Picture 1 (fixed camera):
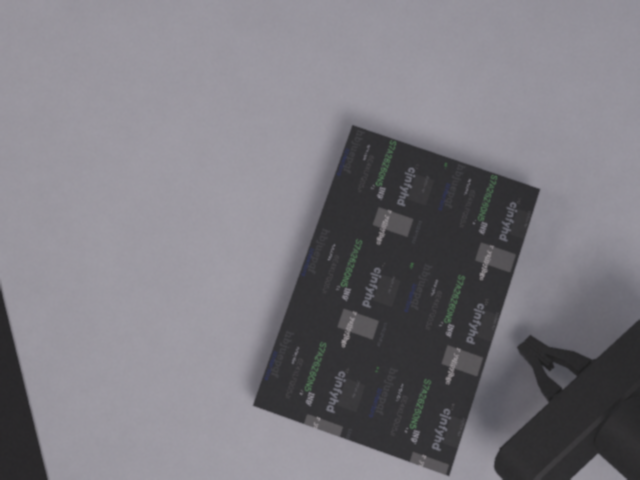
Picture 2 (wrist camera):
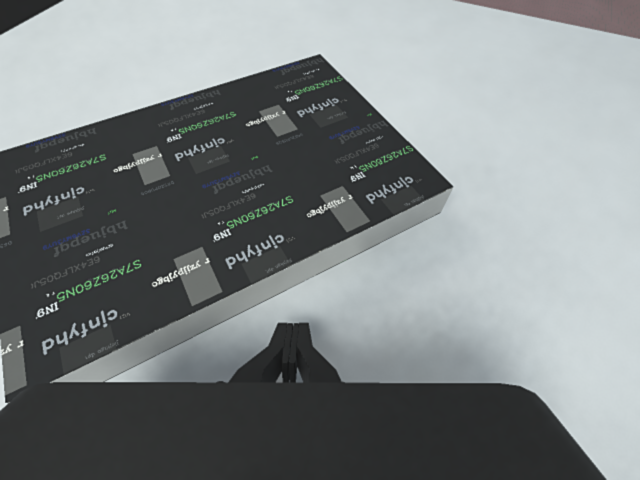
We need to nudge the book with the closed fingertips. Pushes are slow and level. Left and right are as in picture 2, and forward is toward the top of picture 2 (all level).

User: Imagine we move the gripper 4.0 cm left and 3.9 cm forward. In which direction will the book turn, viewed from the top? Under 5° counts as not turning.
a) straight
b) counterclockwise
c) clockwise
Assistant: c

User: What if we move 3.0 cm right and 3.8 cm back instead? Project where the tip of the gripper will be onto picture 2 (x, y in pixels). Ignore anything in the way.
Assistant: (369, 433)

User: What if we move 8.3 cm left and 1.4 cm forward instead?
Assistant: (110, 302)

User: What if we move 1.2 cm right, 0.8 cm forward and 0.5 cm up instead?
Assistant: (320, 309)

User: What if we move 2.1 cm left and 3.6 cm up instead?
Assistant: (227, 300)

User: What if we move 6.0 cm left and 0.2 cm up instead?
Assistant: (153, 331)

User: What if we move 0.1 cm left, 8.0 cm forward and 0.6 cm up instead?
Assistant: (296, 183)
